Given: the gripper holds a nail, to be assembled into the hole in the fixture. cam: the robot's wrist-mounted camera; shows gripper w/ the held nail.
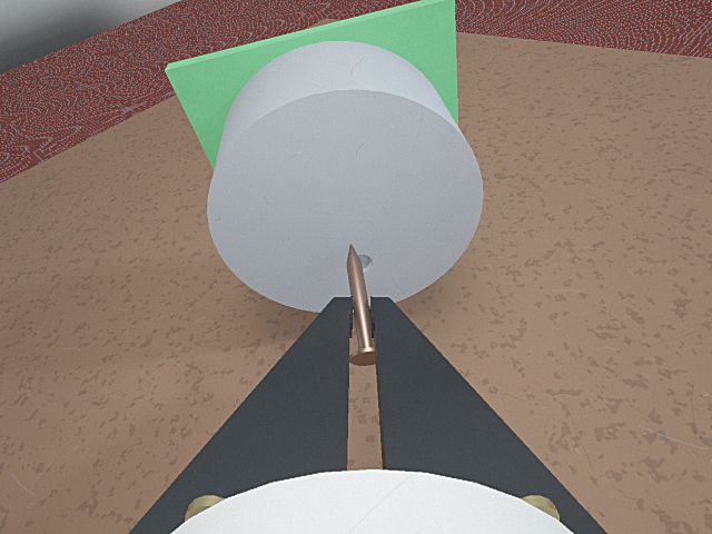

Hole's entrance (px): (360, 263)
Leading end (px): (350, 244)
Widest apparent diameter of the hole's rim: 20 px
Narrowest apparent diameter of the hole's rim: 14 px
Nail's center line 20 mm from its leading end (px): (359, 295)
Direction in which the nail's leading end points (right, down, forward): [-0.13, -0.83, 0.54]
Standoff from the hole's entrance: 0.13 cm
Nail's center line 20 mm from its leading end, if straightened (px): (357, 287)
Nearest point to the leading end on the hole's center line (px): (361, 266)
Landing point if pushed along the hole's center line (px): (350, 242)
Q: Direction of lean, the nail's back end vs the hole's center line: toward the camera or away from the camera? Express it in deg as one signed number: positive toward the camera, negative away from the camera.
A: -13
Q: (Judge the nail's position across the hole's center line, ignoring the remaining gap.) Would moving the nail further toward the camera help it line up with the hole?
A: No
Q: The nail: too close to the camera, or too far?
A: Too close
